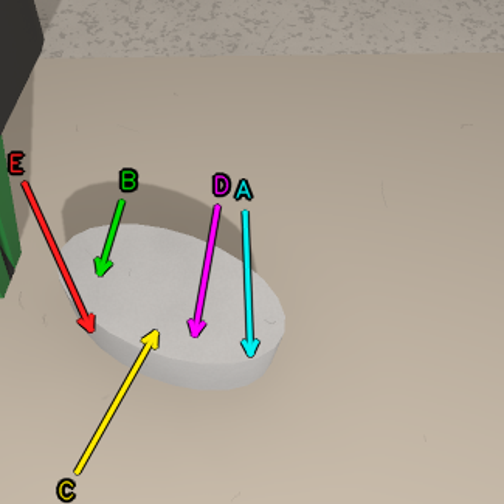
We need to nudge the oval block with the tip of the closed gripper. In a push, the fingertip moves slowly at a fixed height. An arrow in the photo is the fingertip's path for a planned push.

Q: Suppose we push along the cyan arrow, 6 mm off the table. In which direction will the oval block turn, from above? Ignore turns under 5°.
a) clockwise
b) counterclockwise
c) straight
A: a
